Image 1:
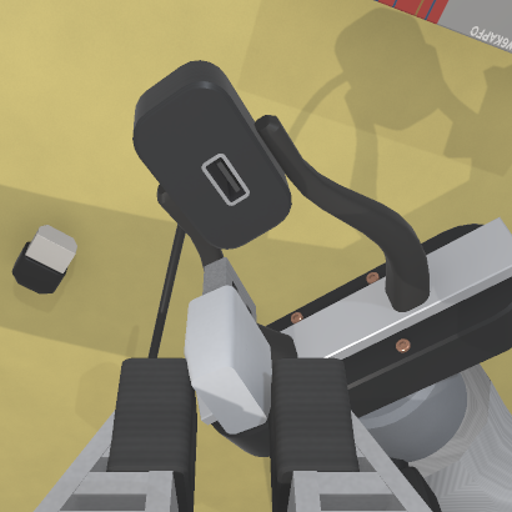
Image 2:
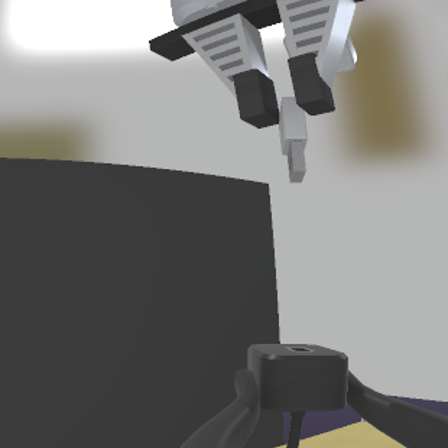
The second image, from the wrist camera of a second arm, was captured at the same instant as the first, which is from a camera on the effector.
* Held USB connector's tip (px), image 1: (230, 286)
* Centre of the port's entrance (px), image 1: (226, 180)
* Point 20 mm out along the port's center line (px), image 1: (232, 219)
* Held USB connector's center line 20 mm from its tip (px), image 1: (230, 356)
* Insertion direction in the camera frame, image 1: [-0.08, -0.68, 0.73]
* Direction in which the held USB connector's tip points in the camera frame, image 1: [0.00, -0.63, 0.77]
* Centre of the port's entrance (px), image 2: (299, 349)
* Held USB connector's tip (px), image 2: (297, 177)
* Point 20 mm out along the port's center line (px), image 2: (300, 288)
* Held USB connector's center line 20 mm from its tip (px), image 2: (292, 128)
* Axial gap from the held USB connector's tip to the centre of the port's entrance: 60.4 mm
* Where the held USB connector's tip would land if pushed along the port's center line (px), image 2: (299, 346)
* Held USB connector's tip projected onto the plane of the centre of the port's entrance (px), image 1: (211, 143)
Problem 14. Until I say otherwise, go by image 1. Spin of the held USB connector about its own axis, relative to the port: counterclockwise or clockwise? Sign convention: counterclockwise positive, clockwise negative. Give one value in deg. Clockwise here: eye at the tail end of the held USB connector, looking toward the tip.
-5
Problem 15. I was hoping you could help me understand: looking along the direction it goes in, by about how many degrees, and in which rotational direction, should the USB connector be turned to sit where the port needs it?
5° counterclockwise
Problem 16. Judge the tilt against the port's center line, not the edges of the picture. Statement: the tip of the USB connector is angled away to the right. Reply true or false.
true
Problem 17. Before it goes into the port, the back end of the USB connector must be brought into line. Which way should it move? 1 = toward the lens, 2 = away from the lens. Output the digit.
2
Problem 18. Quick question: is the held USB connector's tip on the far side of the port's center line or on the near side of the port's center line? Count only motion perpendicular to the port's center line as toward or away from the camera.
Near side
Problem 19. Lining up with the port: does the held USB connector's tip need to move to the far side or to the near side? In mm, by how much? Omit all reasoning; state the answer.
10.5 mm to the far side
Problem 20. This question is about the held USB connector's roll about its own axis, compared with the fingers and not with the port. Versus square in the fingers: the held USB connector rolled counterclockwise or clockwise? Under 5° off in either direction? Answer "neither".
Counterclockwise
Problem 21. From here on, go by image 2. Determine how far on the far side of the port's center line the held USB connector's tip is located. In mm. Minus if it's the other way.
10.7
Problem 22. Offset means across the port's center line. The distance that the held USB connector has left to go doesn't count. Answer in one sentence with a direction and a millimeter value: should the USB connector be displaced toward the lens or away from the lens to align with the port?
It should be displaced 10.7 mm toward the lens.
